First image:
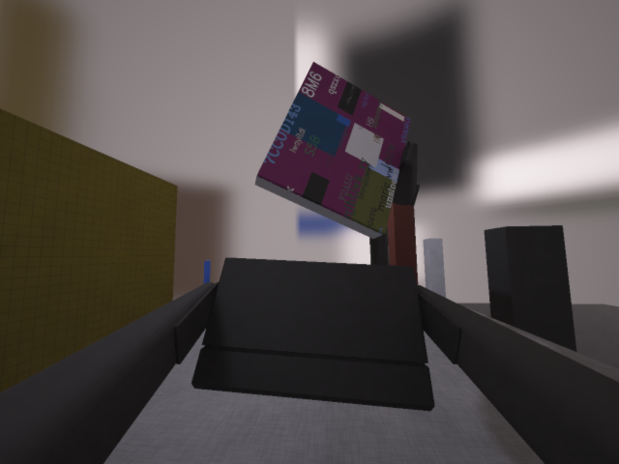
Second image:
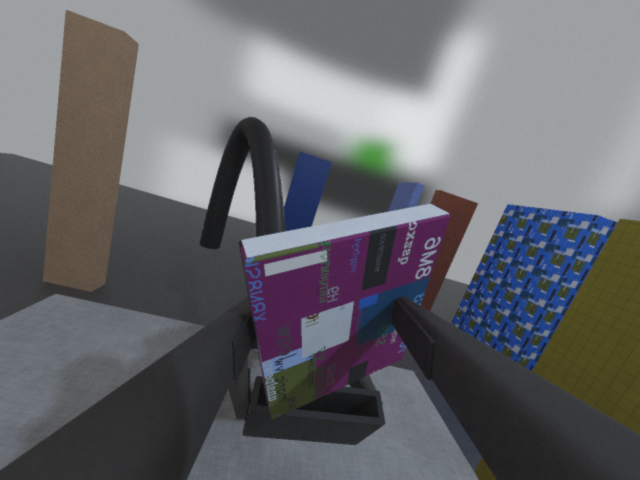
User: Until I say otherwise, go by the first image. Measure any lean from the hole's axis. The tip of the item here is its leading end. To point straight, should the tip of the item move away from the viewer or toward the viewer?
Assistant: toward
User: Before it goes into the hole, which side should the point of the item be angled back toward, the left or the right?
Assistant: It should be angled back toward the right.
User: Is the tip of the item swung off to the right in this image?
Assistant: No.
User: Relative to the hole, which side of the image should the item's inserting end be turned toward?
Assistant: Right
